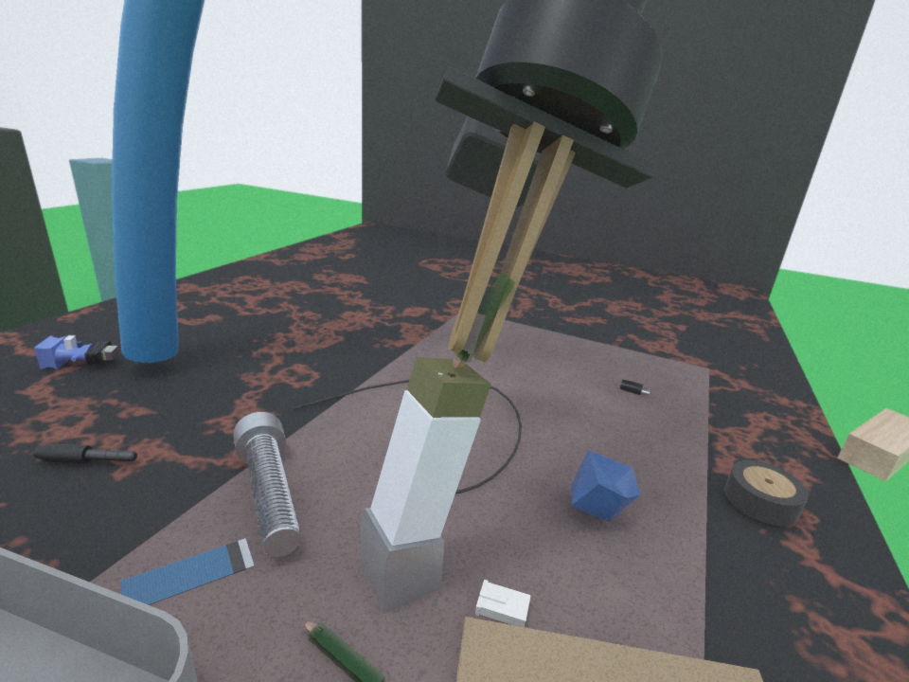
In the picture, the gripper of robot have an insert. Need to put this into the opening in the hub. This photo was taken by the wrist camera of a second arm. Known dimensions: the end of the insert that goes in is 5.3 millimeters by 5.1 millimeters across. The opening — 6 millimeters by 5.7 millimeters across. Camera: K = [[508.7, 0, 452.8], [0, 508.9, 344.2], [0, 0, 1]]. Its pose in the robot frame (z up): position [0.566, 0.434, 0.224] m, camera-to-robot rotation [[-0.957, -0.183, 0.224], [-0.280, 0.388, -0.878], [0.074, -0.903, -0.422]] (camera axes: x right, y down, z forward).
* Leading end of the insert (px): [455, 367]
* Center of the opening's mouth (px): [451, 375]
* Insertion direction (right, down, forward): [-0.29, 0.91, 0.29]
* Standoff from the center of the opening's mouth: 2.3 mm
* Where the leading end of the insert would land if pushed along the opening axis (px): [454, 372]
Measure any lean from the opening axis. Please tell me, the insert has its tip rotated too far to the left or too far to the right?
Too far to the left.
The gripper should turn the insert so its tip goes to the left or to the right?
So the tip goes to the right.
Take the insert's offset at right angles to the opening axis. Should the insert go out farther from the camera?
No
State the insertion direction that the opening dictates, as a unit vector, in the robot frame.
[0.17, 0.18, -0.97]
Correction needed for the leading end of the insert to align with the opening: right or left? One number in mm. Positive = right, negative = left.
-0.8
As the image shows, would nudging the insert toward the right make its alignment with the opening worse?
Yes
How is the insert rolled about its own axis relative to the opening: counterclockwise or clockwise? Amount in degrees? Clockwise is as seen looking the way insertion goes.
Hard to tell from this view: probably between 30° clockwise and 9° counterclockwise. I'd look again from closer, or from another side.
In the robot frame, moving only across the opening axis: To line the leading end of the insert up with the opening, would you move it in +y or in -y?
+y
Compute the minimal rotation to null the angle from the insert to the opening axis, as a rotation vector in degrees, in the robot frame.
[-3, 11, 2]
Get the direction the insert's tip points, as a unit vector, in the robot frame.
[0.36, 0.22, -0.91]
